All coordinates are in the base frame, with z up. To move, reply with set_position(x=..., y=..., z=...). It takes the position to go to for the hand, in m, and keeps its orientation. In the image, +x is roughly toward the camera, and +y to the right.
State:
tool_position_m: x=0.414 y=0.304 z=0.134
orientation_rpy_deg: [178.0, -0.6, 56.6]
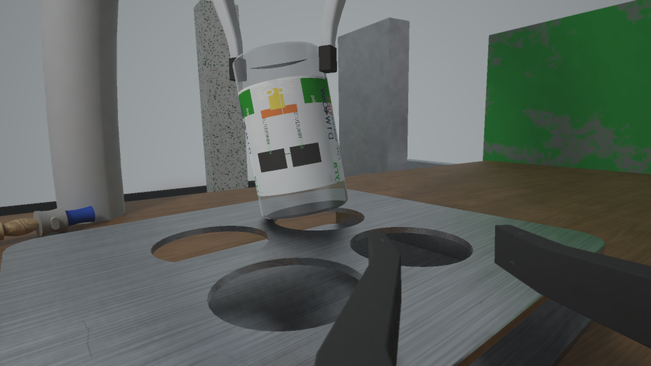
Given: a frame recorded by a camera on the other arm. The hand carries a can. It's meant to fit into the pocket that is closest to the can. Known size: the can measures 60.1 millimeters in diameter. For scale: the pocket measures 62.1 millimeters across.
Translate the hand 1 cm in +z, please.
set_position(x=0.414, y=0.304, z=0.144)
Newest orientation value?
[178.0, -0.6, 56.6]
